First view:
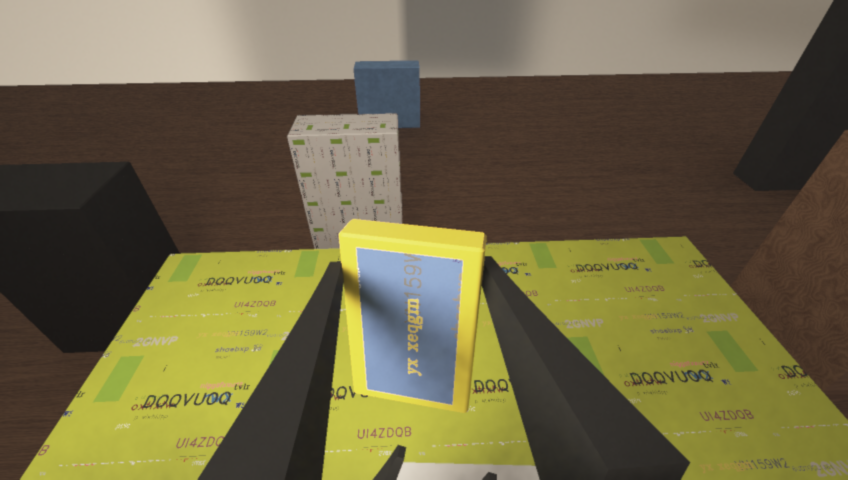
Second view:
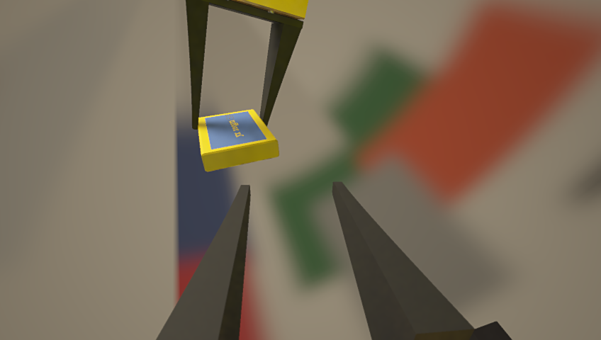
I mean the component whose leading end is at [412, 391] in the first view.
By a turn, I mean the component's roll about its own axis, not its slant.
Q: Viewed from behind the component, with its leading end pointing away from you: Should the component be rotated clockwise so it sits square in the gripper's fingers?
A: no
